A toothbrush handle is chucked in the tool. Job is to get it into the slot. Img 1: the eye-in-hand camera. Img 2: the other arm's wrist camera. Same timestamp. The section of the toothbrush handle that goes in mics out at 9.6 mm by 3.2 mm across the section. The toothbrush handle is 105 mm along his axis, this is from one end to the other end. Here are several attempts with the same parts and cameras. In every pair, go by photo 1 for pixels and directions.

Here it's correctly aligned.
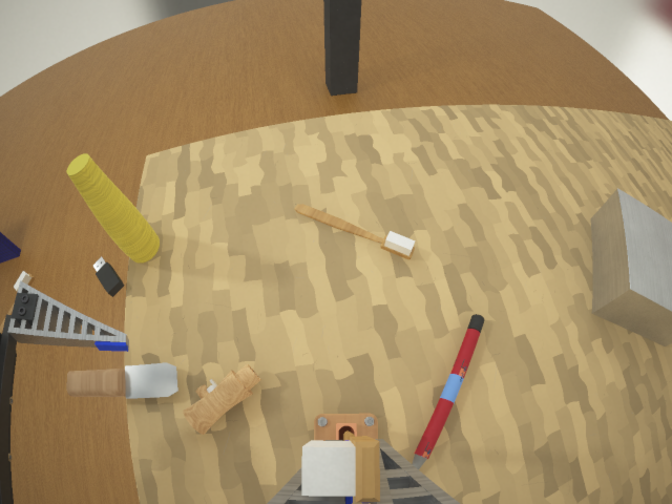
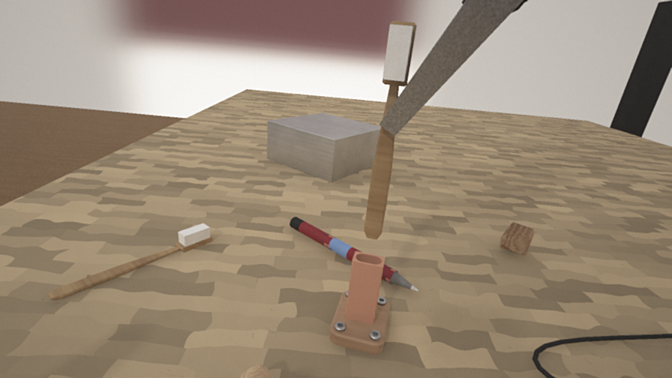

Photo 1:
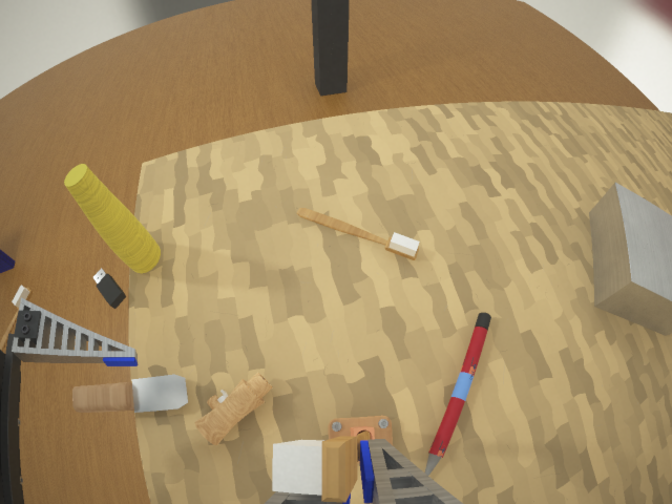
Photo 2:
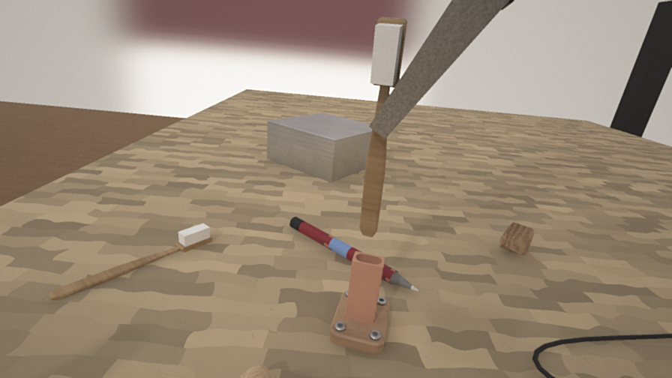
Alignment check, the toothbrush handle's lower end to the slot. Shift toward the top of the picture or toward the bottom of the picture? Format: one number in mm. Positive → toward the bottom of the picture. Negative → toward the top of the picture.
2.4

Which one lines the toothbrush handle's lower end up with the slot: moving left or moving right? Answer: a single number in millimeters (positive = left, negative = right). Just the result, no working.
-0.1

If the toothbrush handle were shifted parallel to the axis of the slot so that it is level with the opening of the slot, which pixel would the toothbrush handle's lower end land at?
(364, 438)

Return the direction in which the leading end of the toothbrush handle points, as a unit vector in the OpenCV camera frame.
[0.14, 0.49, 0.86]

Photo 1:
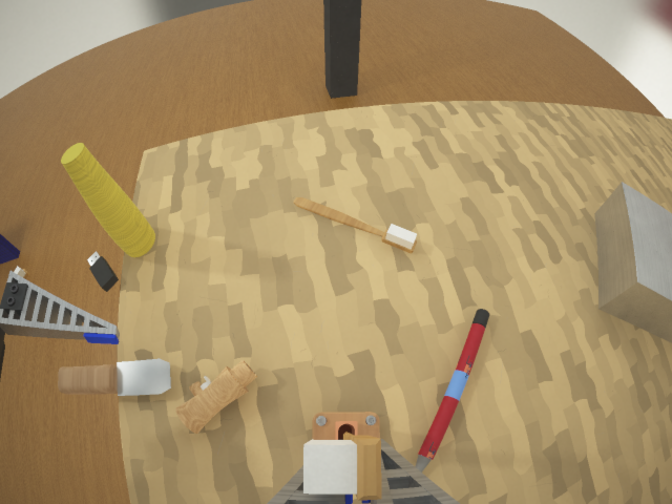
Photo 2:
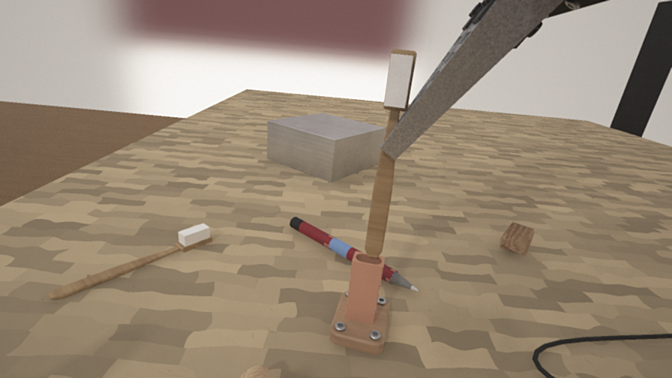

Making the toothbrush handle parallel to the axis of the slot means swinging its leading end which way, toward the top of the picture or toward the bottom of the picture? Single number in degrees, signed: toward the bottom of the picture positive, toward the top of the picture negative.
0

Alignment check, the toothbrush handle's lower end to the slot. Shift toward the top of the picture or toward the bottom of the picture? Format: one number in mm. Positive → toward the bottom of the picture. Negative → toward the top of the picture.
-1.7

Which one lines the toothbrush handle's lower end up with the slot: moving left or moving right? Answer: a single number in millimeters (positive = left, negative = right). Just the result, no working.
-0.2

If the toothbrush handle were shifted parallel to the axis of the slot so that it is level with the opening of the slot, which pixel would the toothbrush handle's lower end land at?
(346, 441)

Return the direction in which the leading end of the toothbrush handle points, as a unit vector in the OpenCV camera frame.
[-0.01, 0.51, 0.86]

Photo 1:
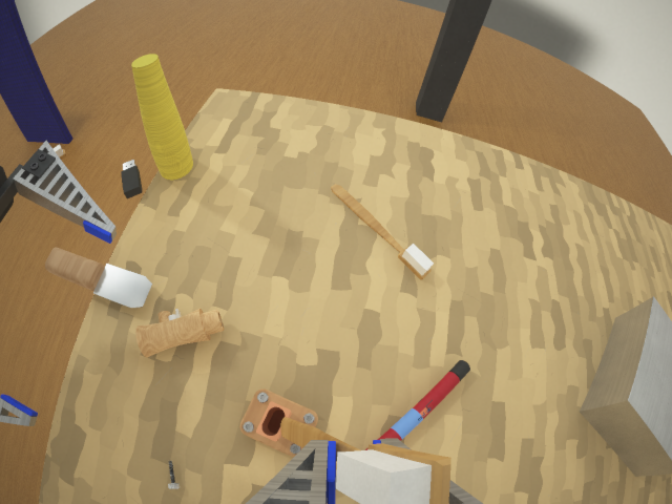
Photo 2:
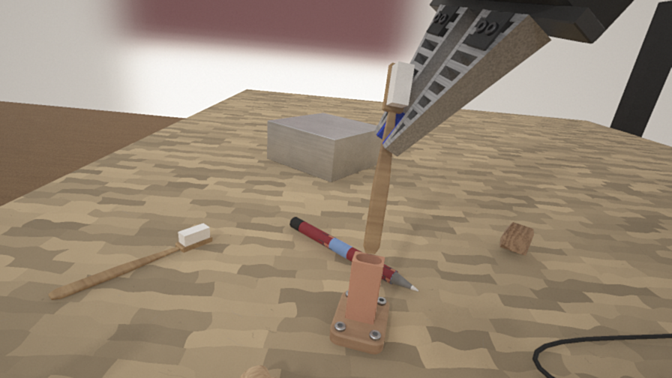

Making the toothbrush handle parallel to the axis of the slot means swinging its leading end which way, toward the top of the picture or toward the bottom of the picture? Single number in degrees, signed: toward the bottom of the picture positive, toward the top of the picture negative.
6

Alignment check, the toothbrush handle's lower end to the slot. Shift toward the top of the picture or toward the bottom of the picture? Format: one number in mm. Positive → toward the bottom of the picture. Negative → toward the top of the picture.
-2.0

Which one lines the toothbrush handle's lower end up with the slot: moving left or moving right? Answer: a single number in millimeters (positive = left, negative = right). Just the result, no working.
4.6

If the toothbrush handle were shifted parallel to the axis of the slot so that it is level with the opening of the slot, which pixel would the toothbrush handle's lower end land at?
(283, 426)

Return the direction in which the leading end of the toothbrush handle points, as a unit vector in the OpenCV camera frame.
[-0.42, 0.35, 0.84]

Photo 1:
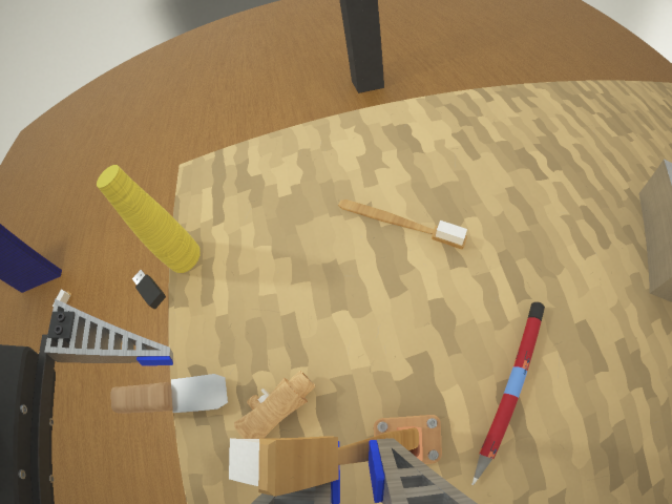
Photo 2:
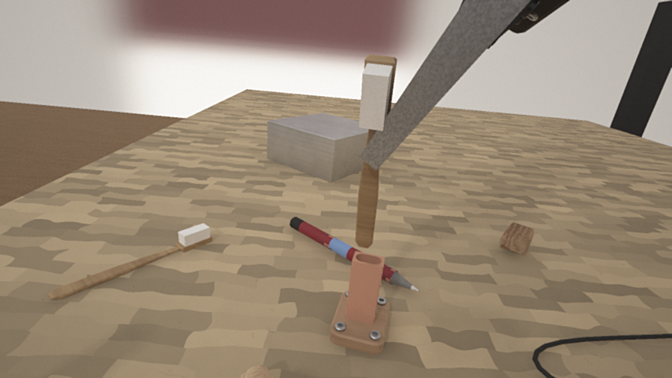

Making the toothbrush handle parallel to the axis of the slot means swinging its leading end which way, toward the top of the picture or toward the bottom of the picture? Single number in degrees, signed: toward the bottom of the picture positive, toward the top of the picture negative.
0

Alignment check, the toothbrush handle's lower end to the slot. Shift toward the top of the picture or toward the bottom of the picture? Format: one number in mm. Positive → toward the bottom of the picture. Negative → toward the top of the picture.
4.1

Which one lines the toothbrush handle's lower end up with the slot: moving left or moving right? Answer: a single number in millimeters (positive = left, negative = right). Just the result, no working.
2.4

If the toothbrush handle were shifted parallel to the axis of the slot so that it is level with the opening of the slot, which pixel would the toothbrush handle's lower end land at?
(415, 436)

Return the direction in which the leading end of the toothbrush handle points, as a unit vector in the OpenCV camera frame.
[0.48, 0.43, 0.77]
